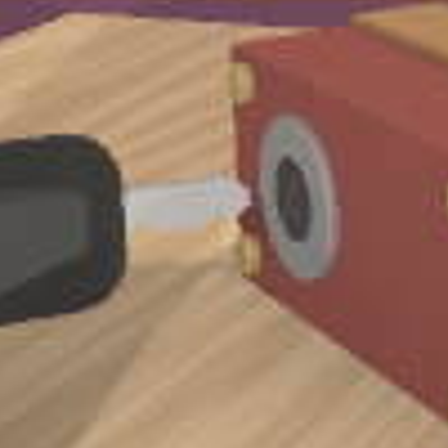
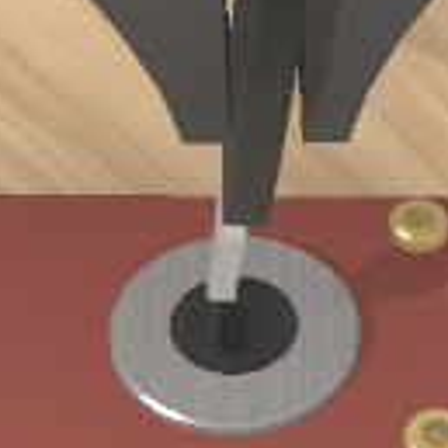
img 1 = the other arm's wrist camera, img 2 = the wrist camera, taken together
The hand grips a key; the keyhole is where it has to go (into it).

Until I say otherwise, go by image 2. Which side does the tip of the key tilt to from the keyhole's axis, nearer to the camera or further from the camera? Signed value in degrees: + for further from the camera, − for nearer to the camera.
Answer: 0
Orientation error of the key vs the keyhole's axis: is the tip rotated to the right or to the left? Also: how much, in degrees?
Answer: left, 8°
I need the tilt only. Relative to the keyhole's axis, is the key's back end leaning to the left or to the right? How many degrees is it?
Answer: right, 8°
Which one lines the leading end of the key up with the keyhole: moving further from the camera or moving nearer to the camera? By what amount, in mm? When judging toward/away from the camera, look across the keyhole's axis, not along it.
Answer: further, 2.4 mm
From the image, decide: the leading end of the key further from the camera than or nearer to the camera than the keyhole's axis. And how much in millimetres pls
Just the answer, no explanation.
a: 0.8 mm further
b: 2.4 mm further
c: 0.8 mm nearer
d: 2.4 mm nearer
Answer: d
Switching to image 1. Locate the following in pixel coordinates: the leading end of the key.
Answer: [247, 195]
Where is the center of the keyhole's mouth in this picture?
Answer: [292, 199]
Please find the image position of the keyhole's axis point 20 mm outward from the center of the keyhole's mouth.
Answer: [167, 225]
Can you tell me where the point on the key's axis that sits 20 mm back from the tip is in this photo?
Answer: [111, 216]
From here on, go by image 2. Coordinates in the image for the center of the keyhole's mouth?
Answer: [233, 323]
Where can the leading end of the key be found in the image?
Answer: [218, 291]
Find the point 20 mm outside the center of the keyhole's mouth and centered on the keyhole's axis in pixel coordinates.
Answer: [228, 186]
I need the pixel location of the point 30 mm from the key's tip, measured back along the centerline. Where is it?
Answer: [257, 61]
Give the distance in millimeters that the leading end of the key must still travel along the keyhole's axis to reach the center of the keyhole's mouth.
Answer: 7.8 mm
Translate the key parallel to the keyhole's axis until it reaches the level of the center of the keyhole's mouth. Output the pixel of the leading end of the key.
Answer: [221, 342]
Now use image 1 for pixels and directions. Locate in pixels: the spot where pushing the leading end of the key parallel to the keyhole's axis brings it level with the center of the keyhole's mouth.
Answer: [295, 186]
